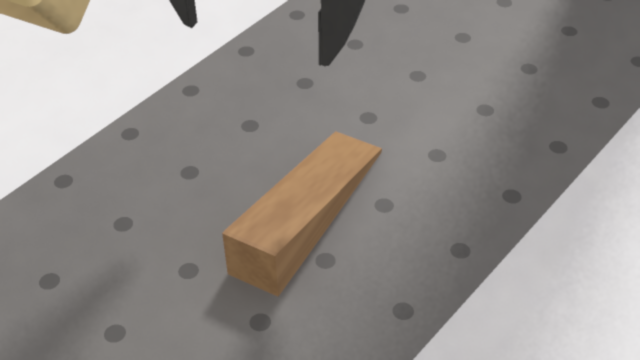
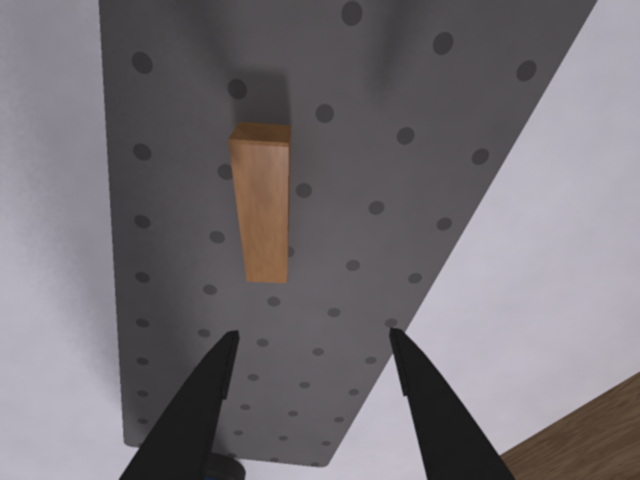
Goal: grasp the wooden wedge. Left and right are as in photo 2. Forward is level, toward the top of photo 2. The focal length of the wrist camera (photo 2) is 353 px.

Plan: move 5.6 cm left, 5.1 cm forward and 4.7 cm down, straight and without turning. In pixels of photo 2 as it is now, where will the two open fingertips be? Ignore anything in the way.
[116, 174] and [257, 173]

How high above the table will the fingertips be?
4.0 cm

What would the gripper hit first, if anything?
Nothing

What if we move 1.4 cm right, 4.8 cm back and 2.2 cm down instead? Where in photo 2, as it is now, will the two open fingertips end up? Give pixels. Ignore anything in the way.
[282, 363] and [397, 361]

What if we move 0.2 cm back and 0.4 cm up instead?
[238, 345] and [390, 342]

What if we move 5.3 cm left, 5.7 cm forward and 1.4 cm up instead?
[28, 239] and [242, 237]

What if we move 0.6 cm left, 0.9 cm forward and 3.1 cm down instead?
[236, 270] and [367, 268]

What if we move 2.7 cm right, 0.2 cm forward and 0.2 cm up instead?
[303, 334] and [455, 332]

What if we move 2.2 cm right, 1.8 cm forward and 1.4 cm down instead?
[290, 278] and [437, 276]

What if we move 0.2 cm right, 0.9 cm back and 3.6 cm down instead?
[256, 292] and [377, 290]

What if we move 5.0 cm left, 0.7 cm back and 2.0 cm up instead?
[101, 389] and [267, 386]
